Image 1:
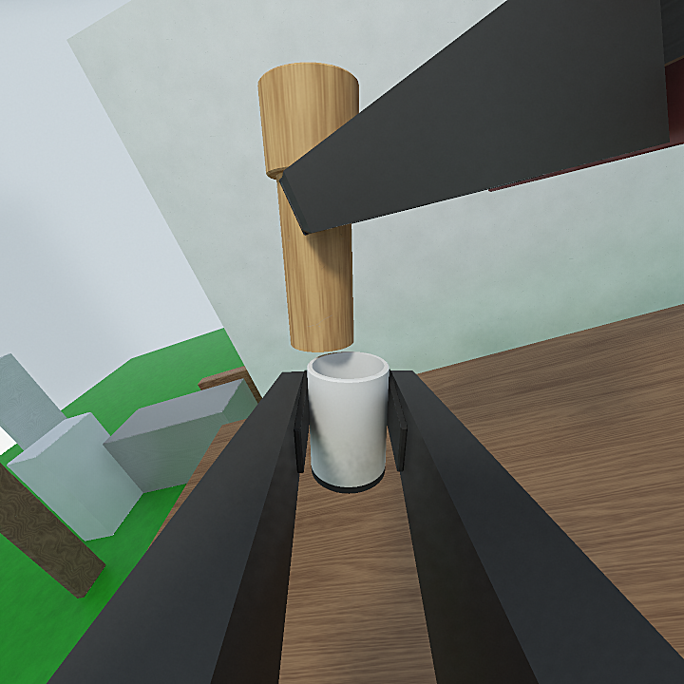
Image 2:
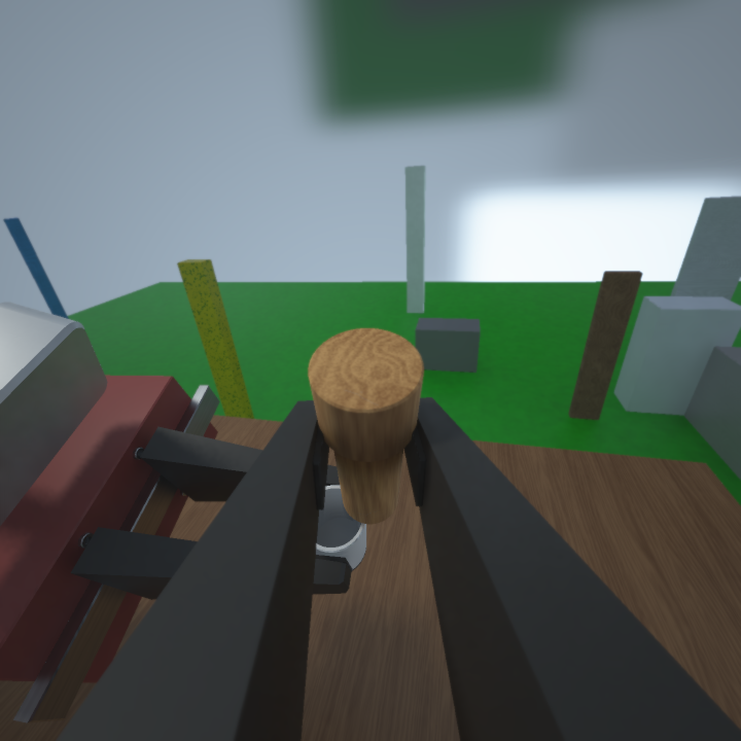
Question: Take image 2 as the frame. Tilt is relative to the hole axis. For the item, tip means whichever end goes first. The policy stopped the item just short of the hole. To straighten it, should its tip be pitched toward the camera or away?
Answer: Its tip should be pitched away from the camera.

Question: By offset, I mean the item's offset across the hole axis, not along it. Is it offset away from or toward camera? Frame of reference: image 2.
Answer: Away

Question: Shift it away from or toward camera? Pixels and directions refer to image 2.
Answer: Toward

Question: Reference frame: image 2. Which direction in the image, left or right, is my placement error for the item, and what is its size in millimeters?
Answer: Right, 14.0 mm

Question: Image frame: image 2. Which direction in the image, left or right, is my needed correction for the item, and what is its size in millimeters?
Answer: Left, 14.0 mm

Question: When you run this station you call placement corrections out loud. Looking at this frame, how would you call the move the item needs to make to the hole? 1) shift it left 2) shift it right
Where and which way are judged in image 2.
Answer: 1
